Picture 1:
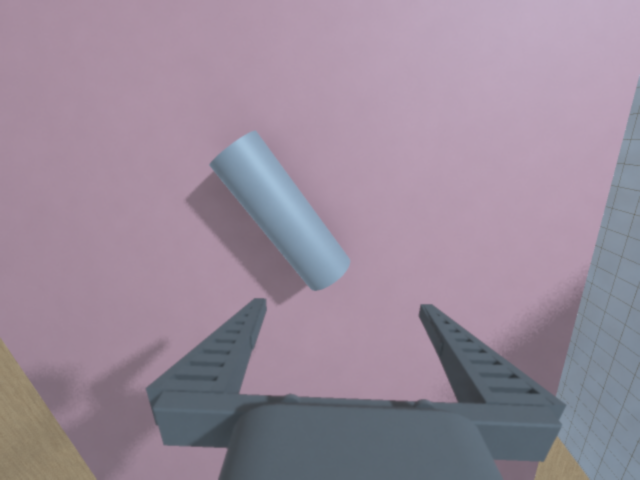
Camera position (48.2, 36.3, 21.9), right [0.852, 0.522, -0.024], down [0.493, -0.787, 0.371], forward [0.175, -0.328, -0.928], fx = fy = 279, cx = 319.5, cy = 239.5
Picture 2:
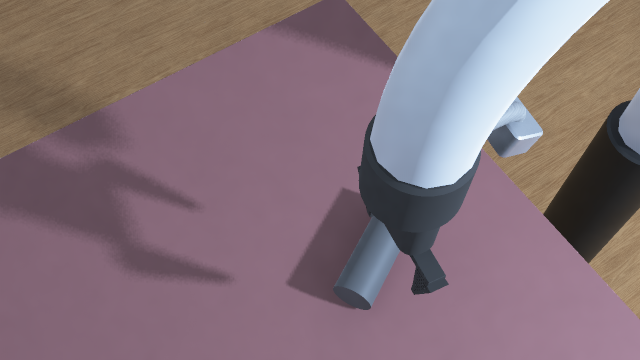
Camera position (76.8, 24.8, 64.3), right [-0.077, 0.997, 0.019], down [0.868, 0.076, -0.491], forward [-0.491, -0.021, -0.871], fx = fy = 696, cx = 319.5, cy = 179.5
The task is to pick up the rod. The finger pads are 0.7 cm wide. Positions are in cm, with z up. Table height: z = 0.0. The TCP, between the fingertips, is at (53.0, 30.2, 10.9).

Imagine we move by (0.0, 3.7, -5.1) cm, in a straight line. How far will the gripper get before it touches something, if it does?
All the way

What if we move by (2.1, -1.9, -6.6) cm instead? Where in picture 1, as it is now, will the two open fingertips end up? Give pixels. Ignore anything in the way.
(299, 282) and (397, 285)

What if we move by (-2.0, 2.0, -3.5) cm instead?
(262, 224) and (393, 228)

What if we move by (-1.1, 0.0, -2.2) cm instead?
(256, 271) and (390, 275)

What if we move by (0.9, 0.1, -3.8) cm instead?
(293, 272) and (412, 276)

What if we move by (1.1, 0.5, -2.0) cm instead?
(297, 285) and (431, 289)

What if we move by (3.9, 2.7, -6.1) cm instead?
(356, 248) and (464, 252)

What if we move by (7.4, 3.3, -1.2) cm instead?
(427, 309) and (567, 314)

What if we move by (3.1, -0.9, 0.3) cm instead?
(313, 350) and (459, 355)
